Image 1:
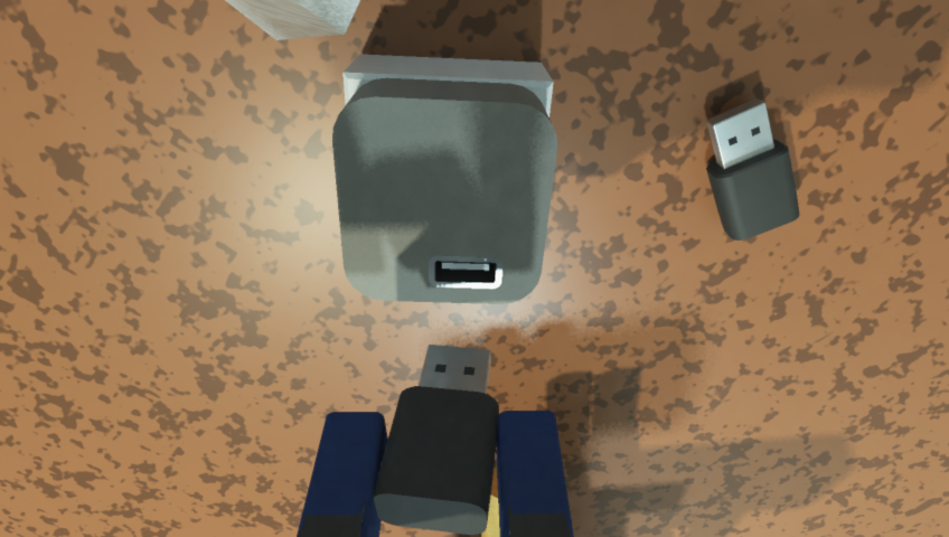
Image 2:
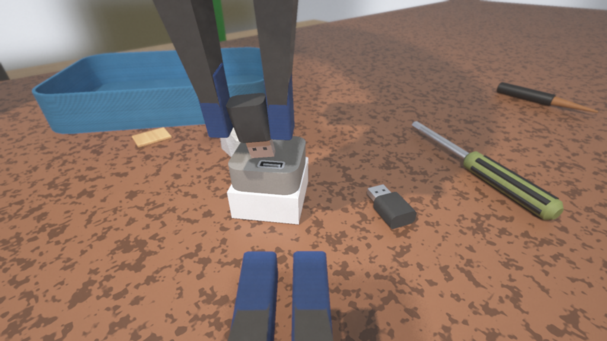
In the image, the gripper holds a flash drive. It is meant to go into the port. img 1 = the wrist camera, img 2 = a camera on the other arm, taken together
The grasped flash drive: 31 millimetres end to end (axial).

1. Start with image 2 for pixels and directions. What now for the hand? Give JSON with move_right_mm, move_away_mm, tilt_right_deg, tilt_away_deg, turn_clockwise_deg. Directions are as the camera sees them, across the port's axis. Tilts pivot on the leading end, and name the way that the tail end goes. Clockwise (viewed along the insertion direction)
{"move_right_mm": 3.7, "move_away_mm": 10.0, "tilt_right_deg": 10, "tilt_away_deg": 8, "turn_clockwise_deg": 3}
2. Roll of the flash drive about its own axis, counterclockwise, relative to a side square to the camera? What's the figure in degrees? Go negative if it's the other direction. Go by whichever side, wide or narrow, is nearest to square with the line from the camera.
-22
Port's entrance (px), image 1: (465, 272)
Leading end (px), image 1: (459, 353)
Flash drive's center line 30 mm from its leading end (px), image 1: (431, 505)
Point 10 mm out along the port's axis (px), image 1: (465, 300)
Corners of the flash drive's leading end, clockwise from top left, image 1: (428, 343), (490, 348), (490, 364), (429, 358)
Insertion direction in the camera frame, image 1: [-0.01, -0.52, 0.86]
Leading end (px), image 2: (263, 154)
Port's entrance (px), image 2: (271, 164)
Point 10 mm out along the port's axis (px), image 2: (270, 148)
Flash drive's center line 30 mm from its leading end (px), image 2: (246, 103)
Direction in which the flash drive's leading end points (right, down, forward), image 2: [0.16, 0.71, 0.68]
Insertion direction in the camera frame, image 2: [0.01, 0.82, 0.57]
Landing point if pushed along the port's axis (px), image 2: (265, 175)
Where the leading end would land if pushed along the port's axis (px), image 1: (460, 314)
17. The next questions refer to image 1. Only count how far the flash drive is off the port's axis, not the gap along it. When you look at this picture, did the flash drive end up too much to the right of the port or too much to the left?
left
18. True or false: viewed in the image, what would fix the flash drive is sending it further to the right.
True
